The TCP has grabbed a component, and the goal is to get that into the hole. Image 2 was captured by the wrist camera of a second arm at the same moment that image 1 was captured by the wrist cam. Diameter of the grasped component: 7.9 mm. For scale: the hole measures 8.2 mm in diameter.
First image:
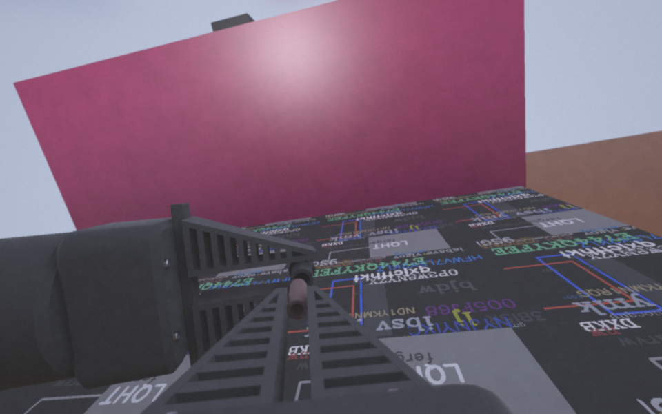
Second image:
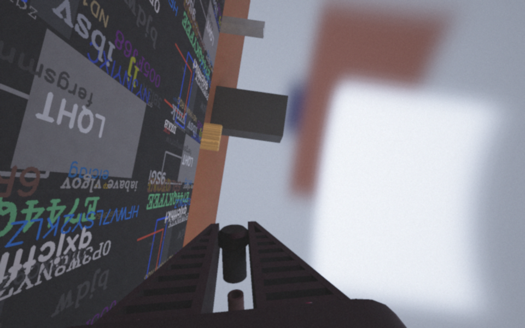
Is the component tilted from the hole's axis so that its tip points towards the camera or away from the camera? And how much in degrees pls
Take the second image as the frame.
away, 0.4°

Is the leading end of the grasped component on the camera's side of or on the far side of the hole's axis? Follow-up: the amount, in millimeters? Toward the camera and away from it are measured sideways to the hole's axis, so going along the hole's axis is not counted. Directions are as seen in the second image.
camera's side, 1.5 mm
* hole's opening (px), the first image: (301, 280)
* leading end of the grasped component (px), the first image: (298, 286)
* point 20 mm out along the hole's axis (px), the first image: (301, 295)
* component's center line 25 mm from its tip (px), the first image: (297, 309)
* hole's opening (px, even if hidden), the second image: (234, 275)
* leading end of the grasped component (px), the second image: (235, 294)
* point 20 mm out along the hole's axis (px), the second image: (236, 313)
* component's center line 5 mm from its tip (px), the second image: (236, 304)
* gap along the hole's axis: 8.7 mm
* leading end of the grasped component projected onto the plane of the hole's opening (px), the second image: (234, 277)
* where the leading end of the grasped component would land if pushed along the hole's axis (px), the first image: (298, 280)

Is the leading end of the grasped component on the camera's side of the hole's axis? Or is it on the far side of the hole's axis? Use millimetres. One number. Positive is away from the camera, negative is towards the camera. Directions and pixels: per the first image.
+0.1
